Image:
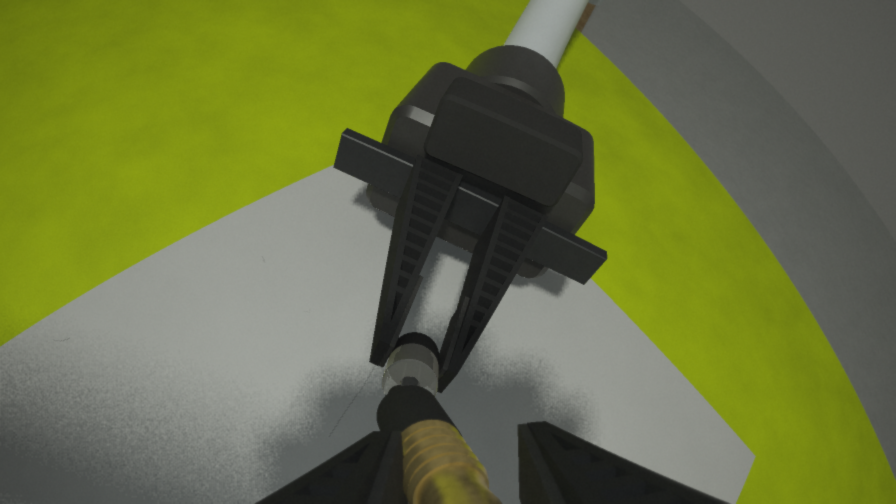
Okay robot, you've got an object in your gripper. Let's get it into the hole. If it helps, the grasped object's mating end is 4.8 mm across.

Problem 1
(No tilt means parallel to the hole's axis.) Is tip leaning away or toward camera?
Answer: away
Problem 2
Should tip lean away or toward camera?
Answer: toward
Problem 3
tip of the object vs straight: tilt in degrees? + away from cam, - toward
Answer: +6°
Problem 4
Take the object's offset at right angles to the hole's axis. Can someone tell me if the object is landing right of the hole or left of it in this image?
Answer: It's landing left of it.
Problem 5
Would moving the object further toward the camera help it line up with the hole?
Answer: No
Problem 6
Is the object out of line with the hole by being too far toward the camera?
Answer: Yes
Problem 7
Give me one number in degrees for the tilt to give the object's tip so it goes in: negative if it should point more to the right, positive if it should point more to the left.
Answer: -16°
